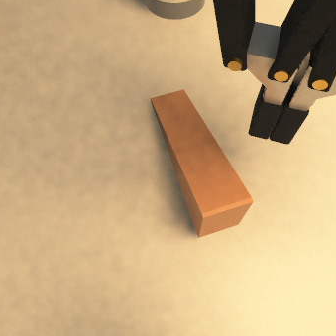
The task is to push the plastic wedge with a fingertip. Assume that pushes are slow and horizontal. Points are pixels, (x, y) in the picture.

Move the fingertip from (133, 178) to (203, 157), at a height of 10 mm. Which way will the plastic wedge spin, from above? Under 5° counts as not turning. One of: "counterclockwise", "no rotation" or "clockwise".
clockwise
